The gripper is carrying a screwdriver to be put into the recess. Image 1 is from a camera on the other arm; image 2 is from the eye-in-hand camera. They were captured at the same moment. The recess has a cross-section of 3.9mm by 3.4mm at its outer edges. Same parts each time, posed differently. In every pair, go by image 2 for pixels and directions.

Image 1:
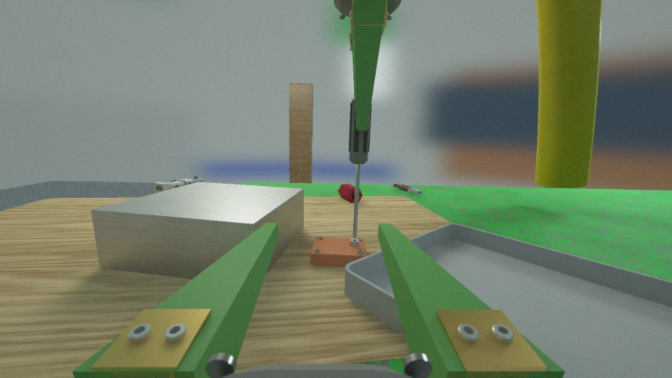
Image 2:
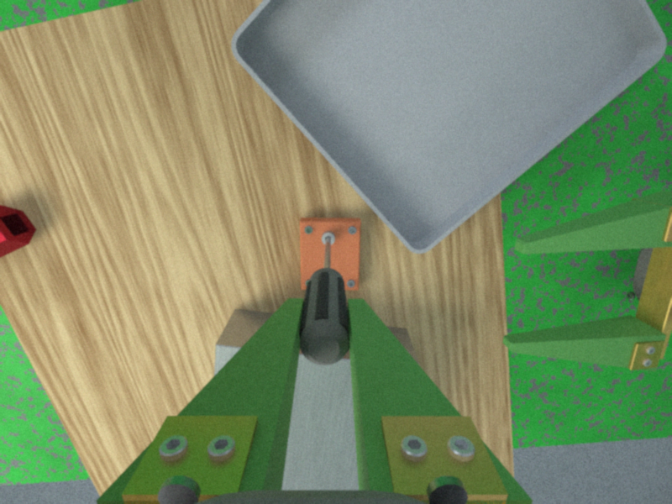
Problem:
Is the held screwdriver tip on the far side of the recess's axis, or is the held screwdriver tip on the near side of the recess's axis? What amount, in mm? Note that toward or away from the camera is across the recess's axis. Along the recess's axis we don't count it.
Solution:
0.0 mm
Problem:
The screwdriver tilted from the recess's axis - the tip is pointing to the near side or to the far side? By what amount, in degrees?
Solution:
0°
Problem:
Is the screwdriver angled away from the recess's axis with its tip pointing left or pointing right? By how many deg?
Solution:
0°
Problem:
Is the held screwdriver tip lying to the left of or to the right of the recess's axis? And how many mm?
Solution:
0.0 mm
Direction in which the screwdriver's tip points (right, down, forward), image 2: [-0.01, -0.31, 0.95]

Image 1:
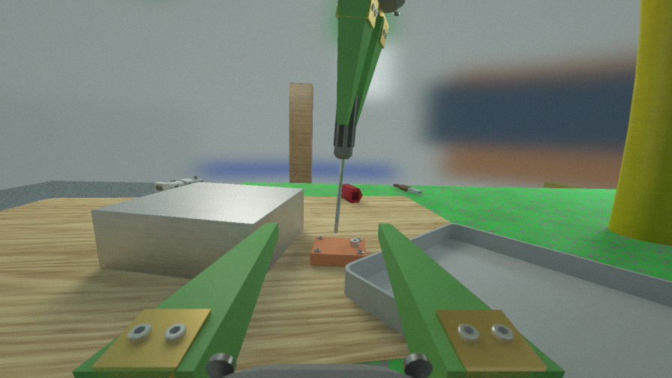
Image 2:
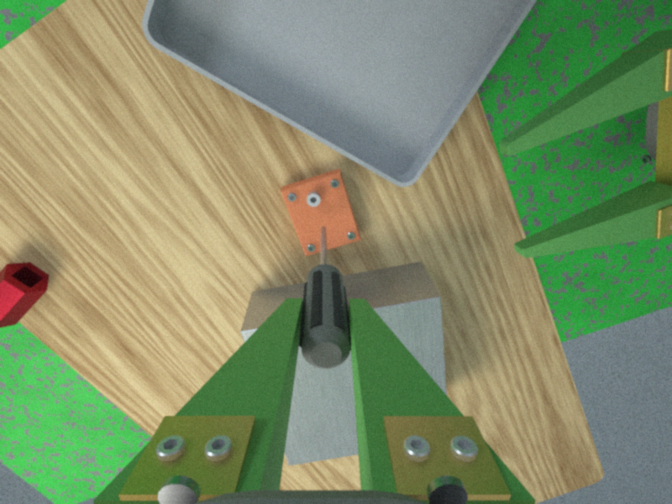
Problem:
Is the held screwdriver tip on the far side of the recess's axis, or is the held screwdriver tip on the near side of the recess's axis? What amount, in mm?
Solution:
Far side, 16.0 mm
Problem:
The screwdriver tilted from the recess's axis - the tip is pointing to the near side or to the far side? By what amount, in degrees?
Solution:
Far side, 3°
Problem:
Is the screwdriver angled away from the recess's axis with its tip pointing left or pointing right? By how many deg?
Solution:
Right, 1°
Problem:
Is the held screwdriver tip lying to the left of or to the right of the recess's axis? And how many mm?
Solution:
Right, 5.8 mm
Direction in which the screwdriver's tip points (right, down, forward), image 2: [-0.04, -0.39, 0.92]
